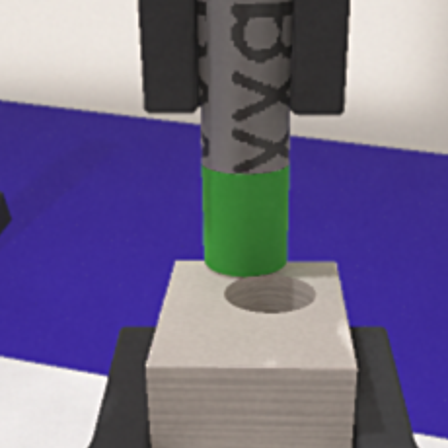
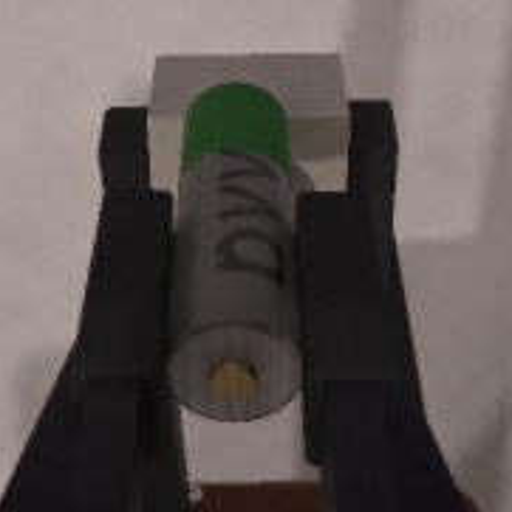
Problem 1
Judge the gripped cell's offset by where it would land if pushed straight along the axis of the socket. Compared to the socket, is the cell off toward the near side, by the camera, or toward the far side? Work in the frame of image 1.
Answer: Toward the far side, 12.6 mm.
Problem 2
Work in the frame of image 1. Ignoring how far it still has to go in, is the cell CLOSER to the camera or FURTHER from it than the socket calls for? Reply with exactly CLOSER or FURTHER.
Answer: FURTHER
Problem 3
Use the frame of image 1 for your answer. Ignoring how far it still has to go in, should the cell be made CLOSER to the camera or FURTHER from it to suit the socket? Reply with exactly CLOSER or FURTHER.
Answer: CLOSER
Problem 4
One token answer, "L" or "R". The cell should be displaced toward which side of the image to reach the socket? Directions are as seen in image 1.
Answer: R
